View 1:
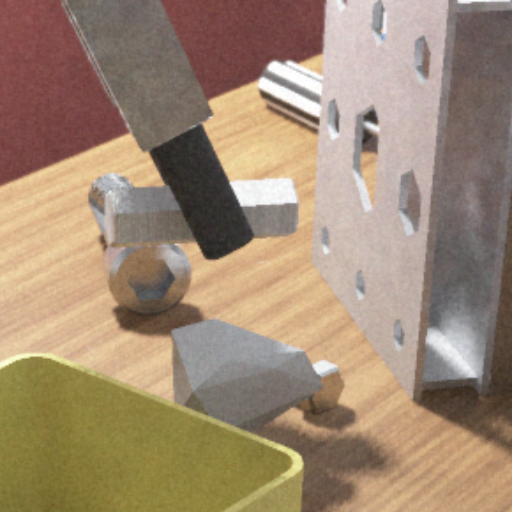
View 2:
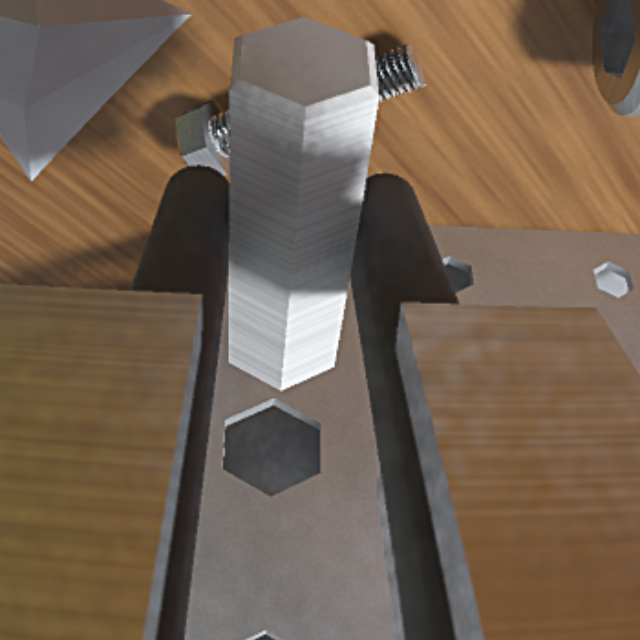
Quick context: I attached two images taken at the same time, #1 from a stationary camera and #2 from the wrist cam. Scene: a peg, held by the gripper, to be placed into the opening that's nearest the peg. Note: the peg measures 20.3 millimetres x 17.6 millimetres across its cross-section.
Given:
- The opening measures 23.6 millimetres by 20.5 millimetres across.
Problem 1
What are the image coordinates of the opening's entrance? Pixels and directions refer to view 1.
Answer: [409, 202]
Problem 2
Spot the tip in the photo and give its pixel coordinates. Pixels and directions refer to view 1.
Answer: [291, 207]
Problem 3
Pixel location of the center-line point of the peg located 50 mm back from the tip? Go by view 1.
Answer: [141, 216]
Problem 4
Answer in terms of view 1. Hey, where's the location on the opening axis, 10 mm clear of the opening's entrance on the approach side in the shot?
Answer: [380, 204]
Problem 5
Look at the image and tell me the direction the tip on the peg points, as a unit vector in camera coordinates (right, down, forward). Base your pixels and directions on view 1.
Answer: [0.98, -0.09, 0.20]
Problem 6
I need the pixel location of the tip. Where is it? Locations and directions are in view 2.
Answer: [281, 343]
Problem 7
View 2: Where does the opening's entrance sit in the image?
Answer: [272, 446]
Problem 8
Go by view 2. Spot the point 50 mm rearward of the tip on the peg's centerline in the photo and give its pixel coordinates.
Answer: [299, 123]
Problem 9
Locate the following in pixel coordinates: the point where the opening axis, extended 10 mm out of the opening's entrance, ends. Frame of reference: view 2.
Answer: [274, 423]
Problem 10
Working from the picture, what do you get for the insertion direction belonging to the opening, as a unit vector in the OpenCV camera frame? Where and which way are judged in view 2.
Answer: [-0.01, 0.67, 0.74]
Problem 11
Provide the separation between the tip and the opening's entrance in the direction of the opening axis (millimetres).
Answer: 40.5 mm
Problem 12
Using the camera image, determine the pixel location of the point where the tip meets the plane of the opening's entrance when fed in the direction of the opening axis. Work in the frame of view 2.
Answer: [272, 451]
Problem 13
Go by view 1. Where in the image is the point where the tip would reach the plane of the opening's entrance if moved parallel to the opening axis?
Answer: [409, 199]
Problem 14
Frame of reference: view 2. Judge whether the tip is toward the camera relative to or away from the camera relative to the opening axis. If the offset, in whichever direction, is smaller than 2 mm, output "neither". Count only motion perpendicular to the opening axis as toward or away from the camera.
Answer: neither
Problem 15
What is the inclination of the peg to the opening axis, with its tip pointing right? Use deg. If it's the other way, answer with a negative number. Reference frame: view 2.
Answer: 0
